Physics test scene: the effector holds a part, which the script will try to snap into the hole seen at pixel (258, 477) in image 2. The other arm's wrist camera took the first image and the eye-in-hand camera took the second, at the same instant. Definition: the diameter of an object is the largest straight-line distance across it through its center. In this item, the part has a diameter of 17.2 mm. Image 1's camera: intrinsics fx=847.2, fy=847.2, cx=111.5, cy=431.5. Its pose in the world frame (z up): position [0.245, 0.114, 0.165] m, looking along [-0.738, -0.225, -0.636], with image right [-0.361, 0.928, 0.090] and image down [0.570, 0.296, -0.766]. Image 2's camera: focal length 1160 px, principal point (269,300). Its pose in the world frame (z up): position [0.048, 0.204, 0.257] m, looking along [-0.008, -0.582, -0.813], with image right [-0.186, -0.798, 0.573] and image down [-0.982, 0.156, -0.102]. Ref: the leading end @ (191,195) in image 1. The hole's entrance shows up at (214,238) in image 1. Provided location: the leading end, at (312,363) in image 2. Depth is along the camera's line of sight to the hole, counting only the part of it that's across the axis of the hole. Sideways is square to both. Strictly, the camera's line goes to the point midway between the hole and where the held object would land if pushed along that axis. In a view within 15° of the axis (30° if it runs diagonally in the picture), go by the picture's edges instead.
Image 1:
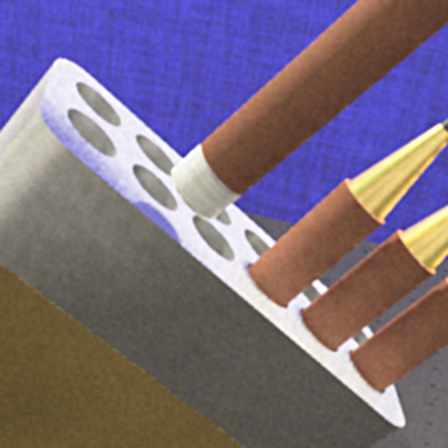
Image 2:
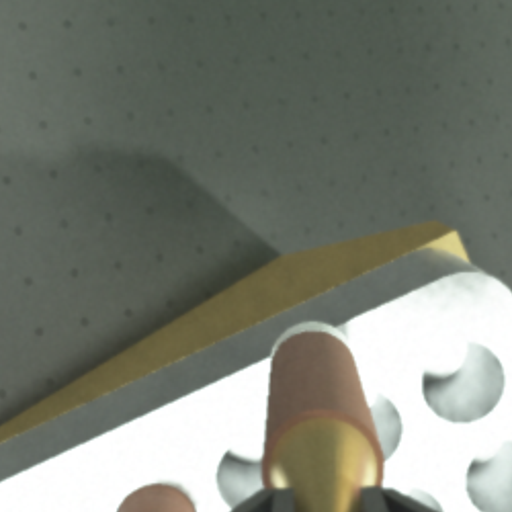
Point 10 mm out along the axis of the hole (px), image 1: (237,215)
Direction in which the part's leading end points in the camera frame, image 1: [-0.68, 0.49, 0.54]
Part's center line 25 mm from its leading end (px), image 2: (315,390)
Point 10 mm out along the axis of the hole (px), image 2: (260,493)
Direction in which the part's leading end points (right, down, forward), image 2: [0.02, -0.14, 0.99]
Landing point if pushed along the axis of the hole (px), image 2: (307,350)
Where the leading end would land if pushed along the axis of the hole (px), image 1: (162,225)
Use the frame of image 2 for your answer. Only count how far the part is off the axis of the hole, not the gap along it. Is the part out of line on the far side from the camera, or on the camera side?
On the camera side, 24.4 mm.
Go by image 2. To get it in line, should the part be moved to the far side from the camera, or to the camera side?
To the far side from the camera, 24.4 mm.
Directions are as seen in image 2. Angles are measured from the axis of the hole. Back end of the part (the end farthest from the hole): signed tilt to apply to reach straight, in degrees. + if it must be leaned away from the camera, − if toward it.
3°
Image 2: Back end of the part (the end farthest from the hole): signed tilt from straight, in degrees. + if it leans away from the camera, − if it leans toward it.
-3°
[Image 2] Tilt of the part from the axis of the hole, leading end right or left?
Right
